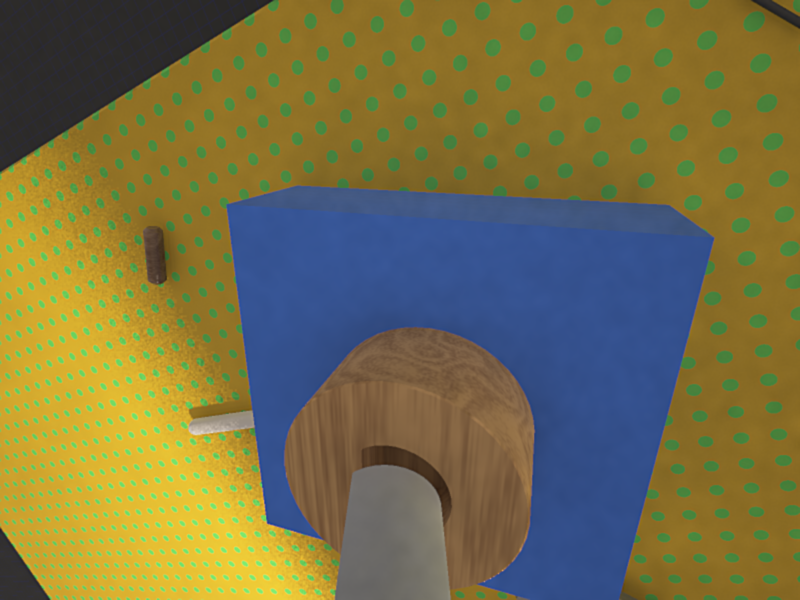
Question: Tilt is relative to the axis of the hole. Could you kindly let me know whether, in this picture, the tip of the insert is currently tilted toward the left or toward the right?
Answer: The tip is tilted toward the left.
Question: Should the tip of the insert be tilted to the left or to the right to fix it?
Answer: The tip should be tilted to the right.
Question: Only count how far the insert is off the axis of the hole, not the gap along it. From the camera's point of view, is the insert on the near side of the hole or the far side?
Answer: The near side.
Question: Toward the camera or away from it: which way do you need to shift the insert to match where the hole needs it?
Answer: Away
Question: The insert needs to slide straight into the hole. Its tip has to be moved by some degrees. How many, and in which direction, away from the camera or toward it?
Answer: 6 degrees, toward the camera.
